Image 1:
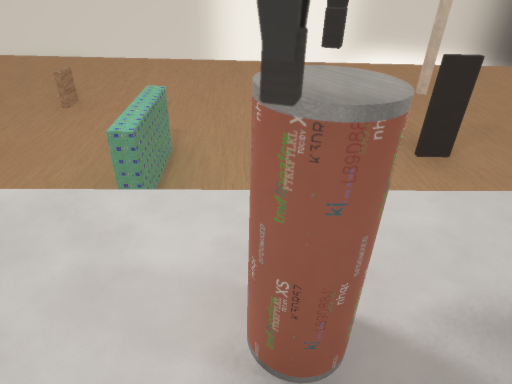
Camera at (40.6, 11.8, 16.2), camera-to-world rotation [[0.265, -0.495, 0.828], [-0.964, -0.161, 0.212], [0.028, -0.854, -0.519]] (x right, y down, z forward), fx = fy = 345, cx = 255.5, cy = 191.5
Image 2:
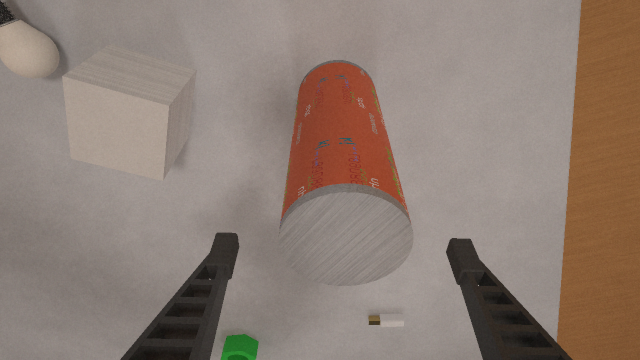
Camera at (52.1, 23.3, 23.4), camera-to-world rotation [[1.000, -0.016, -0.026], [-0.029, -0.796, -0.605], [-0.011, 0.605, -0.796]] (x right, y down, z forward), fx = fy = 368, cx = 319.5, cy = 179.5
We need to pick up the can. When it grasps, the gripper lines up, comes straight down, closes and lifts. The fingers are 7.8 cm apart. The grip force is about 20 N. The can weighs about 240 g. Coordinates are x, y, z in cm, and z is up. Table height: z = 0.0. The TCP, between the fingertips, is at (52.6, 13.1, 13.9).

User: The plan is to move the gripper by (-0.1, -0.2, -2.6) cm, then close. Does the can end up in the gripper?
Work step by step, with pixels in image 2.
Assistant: Open fingertips: (248, 198) and (428, 203)
Their height above the table: 11.3 cm
Way in: clear.
The fingers overlap it by 2.1 cm from their tips.
Width at the pads: 5.2 cm
Once gripped, the pads press on it head-on.
Weight: about 240 g
Center of mass: (340, 151), 0.4 cm horizontally from the middle of where it's gripped
The pads can hold that.
Answer: Yes.

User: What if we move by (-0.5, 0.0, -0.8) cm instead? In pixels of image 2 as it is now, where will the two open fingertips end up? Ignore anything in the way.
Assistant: (230, 224) and (429, 229)

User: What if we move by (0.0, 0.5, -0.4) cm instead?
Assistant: (238, 223) and (446, 228)
